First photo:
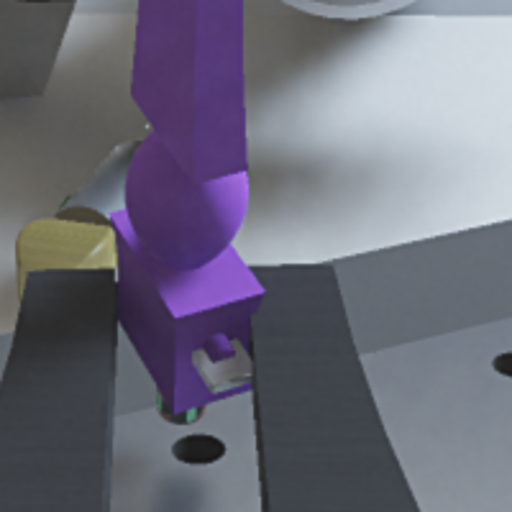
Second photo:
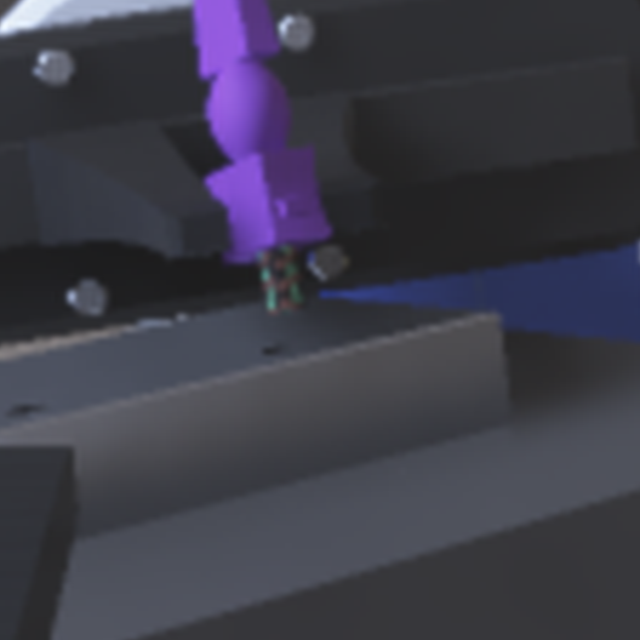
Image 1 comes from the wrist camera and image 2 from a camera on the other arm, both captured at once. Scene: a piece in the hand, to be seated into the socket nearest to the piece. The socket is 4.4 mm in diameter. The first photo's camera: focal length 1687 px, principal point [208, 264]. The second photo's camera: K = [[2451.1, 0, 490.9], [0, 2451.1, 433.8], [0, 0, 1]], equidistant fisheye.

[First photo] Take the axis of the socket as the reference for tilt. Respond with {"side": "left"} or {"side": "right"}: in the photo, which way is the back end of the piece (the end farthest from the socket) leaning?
{"side": "right"}
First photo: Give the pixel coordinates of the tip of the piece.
[181, 407]
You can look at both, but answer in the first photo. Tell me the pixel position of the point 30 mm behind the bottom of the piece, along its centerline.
[188, 94]
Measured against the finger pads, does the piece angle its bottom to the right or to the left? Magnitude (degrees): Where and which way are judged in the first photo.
left, 2°
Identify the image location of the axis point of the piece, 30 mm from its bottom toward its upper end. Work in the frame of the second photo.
[235, 36]
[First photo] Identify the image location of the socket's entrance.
[198, 449]
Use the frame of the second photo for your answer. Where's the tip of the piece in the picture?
[288, 310]
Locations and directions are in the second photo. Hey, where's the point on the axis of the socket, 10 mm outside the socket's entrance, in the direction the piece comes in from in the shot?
[269, 255]
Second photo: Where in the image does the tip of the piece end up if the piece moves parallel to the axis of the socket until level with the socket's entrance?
[293, 347]
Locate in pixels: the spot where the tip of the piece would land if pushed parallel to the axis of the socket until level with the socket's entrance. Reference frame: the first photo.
[182, 449]
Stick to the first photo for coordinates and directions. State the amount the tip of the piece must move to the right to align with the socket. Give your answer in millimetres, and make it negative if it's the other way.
1.3
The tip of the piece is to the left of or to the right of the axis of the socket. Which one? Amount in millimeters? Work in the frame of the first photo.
left, 1.3 mm
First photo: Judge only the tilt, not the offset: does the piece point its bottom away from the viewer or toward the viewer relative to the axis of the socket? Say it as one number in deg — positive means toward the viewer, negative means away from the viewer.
-14
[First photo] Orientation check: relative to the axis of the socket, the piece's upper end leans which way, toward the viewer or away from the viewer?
toward
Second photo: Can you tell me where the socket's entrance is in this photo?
[282, 348]
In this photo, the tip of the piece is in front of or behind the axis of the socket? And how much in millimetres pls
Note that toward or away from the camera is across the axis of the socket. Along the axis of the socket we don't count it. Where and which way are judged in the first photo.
behind, 0.1 mm
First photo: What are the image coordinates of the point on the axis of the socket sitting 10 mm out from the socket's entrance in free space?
[196, 340]
